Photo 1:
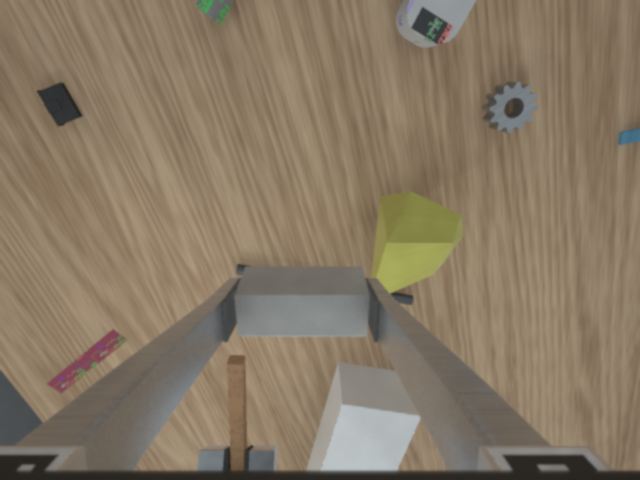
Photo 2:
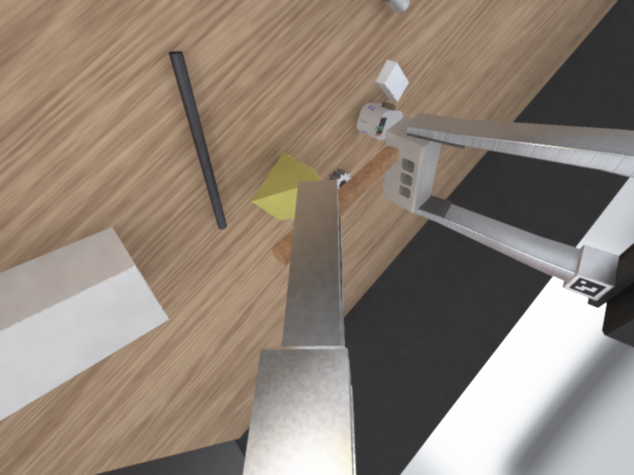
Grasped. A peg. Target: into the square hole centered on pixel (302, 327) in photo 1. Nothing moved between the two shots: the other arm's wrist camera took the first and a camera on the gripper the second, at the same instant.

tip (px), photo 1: (236, 359)
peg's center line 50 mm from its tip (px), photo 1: (238, 446)
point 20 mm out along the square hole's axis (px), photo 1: (303, 364)
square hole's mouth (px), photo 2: (406, 179)
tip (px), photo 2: (392, 153)
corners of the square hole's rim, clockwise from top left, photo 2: (401, 171), (412, 176), (411, 187), (400, 181)
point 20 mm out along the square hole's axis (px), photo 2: (386, 197)
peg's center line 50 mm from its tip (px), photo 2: (331, 208)
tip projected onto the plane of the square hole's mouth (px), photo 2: (412, 137)
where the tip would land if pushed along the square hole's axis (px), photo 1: (233, 327)
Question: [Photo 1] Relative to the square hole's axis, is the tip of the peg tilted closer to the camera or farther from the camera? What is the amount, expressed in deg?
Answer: farther, 4°
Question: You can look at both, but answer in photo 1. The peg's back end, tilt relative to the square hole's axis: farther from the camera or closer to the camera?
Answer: closer
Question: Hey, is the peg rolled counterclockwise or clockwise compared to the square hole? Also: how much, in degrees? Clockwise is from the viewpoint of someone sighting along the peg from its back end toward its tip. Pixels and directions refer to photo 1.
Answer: 0°
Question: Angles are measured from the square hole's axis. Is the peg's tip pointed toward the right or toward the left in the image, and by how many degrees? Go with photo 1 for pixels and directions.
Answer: Toward the right, 3°
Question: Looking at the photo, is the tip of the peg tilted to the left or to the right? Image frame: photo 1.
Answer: To the right.
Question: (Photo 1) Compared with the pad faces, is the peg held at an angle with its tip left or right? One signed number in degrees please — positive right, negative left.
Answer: 1
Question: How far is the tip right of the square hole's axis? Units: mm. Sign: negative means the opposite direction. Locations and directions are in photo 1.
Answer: -29.9
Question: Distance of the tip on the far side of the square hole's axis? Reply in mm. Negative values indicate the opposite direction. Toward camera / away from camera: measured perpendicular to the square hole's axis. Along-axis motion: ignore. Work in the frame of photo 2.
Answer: -25.4
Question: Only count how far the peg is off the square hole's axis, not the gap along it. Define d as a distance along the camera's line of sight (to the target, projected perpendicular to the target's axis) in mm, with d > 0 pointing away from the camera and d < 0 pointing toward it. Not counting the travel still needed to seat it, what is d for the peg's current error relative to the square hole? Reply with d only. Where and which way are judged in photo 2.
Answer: -25.4
